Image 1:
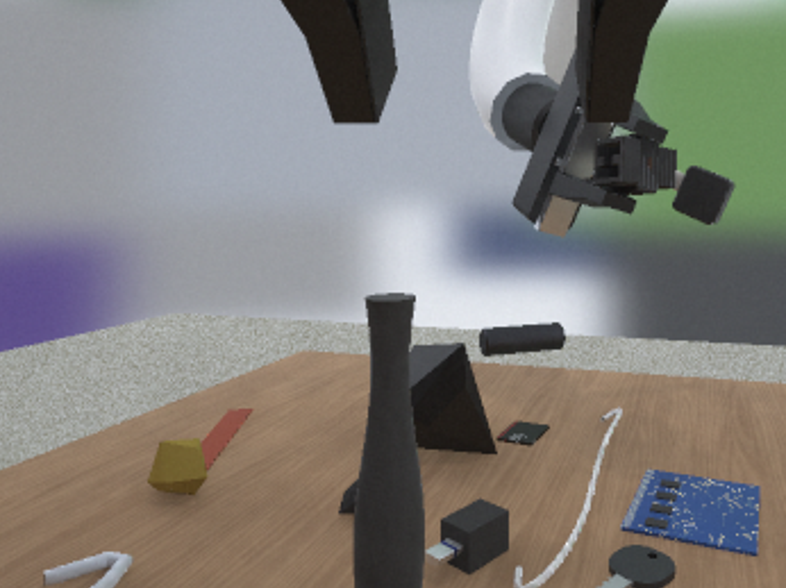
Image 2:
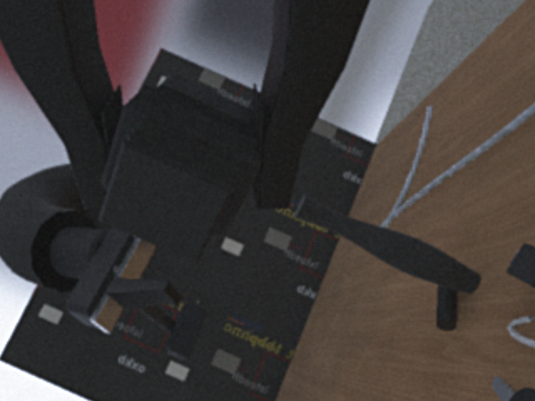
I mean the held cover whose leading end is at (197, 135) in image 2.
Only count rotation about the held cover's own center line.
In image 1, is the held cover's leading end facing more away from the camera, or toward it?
toward
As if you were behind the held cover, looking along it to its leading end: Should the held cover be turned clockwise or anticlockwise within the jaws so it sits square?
anticlockwise
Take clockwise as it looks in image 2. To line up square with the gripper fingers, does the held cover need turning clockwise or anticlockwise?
anticlockwise
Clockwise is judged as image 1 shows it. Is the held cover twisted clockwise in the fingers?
no
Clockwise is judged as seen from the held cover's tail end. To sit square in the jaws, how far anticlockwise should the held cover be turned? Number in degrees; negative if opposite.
23
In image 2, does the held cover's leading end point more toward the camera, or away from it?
away
